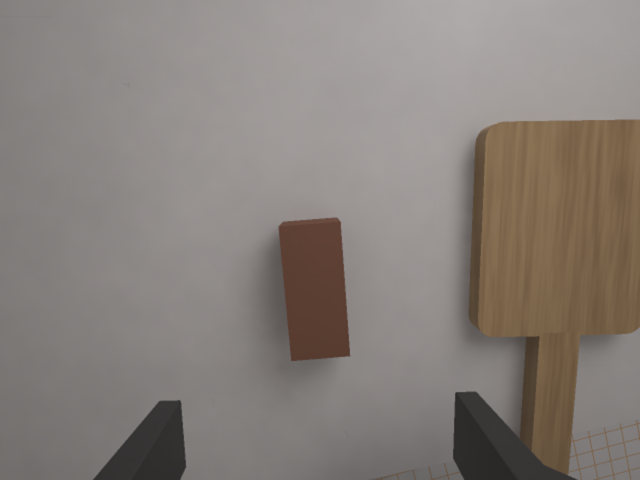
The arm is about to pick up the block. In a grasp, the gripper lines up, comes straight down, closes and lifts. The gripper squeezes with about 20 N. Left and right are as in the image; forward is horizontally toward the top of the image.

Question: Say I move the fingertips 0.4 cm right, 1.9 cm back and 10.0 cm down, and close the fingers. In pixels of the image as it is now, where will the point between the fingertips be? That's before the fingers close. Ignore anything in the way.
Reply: (323, 348)

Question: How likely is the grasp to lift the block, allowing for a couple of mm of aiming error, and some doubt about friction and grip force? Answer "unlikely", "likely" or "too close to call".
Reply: too close to call

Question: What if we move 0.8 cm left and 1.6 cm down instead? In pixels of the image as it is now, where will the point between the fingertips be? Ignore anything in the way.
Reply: (296, 401)

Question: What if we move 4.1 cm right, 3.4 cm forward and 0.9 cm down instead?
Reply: (447, 311)
